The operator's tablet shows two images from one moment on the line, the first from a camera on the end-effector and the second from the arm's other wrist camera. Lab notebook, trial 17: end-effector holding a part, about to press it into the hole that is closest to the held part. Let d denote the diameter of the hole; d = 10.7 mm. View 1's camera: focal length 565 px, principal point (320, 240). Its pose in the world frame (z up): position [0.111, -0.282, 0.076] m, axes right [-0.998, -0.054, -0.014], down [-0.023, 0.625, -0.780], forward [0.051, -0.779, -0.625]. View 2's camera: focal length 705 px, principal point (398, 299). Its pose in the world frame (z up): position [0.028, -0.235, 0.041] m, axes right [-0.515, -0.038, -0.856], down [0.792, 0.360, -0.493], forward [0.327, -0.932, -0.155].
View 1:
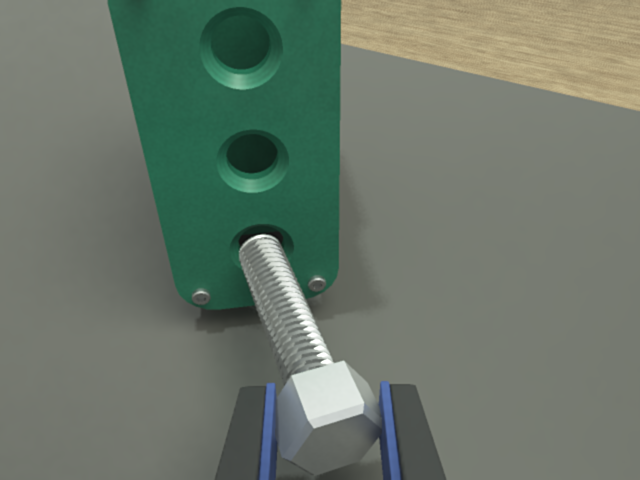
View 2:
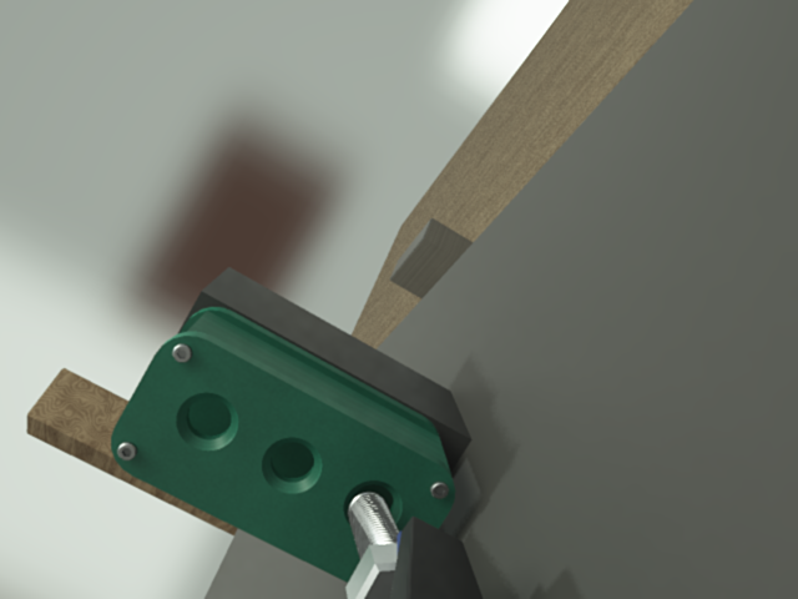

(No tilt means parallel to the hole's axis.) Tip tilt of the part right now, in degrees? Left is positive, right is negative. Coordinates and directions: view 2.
+6°
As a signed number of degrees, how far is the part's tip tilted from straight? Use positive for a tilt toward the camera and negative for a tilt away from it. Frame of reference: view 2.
-9°
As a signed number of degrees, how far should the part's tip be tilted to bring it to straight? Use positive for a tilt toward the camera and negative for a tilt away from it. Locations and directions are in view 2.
+9°
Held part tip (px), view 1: (259, 251)
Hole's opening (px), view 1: (261, 249)
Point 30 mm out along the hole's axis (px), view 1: (273, 350)
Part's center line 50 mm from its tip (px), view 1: (336, 440)
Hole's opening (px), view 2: (373, 507)
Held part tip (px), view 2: (368, 511)
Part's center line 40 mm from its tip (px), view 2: (392, 581)
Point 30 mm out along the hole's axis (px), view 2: (377, 577)
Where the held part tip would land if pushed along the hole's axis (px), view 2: (367, 507)
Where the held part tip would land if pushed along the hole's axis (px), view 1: (259, 245)
